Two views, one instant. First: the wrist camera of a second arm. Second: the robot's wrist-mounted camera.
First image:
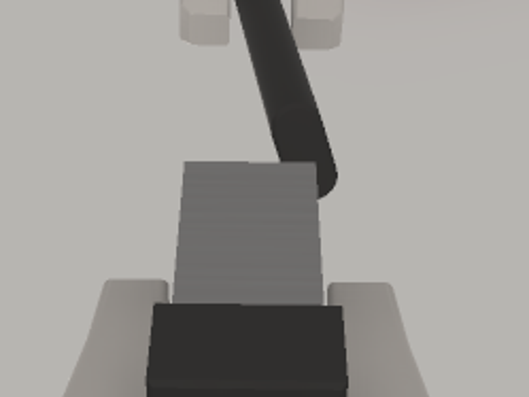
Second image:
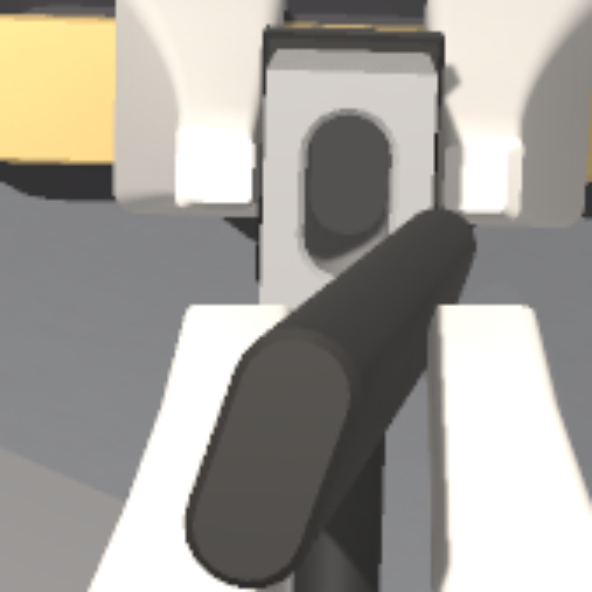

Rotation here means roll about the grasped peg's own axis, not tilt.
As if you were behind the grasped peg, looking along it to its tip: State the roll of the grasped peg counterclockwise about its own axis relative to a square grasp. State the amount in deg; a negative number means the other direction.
-20
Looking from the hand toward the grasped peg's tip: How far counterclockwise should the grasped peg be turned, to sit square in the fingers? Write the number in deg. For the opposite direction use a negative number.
20
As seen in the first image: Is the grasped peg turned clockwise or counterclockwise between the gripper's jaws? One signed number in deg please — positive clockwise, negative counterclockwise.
-20
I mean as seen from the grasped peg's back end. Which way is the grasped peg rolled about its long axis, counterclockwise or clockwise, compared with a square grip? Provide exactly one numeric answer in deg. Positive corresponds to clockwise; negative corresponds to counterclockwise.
20
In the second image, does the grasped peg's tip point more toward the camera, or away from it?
away
